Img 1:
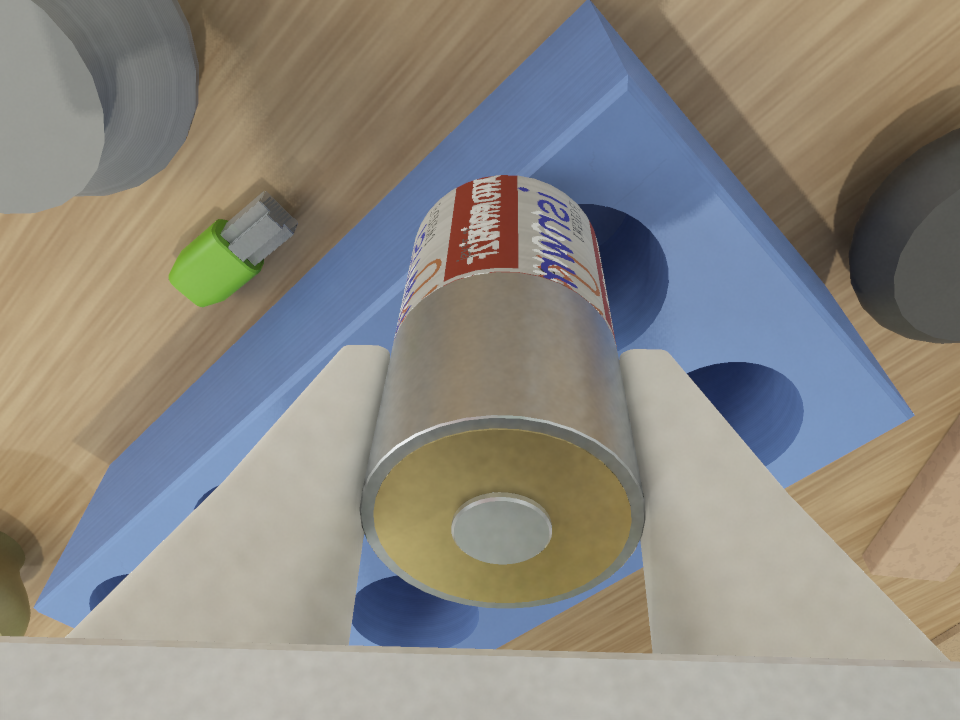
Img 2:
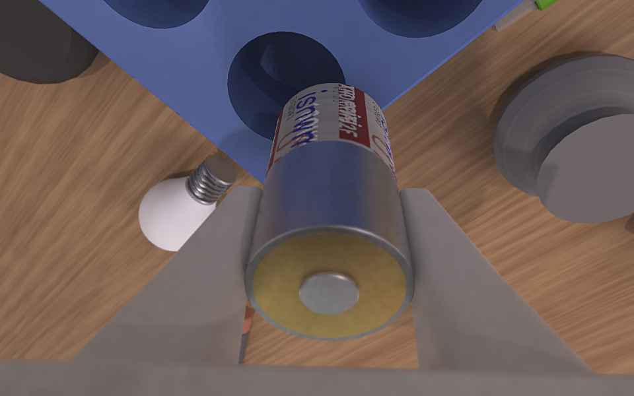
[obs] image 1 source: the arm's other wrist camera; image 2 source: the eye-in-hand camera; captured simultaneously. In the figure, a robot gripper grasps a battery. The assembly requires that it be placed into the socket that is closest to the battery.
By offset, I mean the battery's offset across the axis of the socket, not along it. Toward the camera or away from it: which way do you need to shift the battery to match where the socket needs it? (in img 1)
Away
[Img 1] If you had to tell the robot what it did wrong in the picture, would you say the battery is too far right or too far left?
I'd say it's too far left.
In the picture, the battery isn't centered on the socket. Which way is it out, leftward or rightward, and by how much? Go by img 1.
Leftward, 12 mm
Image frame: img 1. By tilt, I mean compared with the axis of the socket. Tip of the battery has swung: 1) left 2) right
2
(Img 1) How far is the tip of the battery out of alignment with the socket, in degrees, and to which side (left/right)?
2 degrees, right
